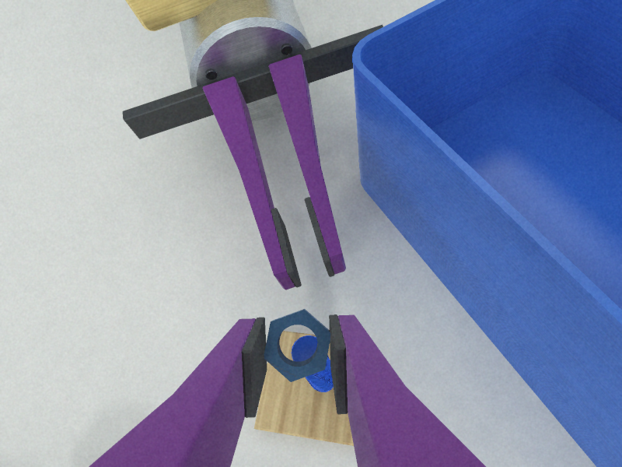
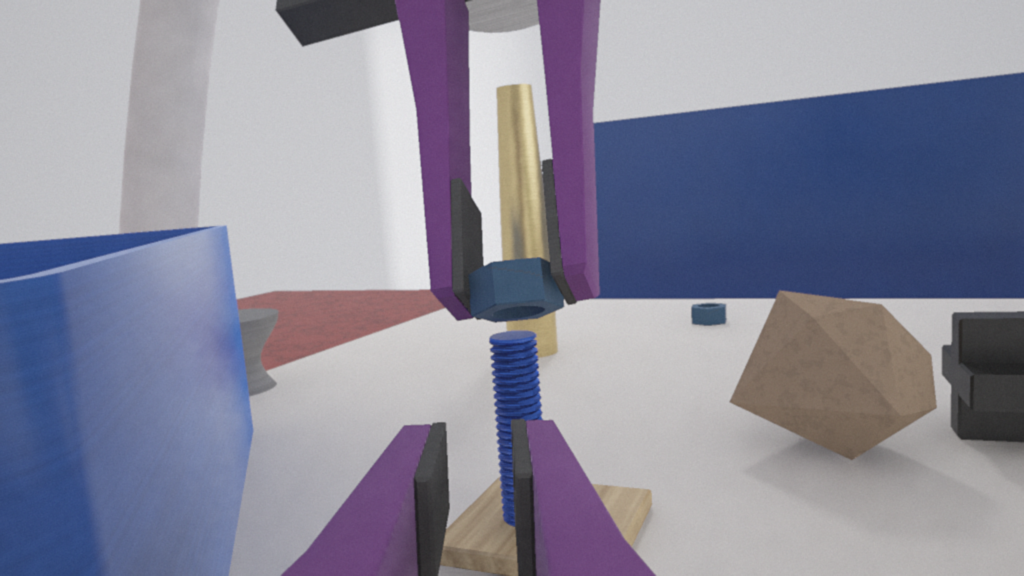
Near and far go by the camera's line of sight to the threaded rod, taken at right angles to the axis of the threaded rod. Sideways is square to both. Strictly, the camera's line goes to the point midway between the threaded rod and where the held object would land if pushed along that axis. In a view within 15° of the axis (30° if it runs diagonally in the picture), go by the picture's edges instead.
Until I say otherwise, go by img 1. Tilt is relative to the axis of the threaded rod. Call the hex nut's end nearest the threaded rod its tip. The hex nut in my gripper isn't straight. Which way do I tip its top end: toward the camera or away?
Away from the camera.
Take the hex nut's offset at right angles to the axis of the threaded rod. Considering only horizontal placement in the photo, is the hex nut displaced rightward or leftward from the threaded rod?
It's displaced leftward.
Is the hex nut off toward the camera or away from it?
away
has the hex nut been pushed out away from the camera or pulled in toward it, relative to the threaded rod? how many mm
pushed out away from the camera, 2 mm
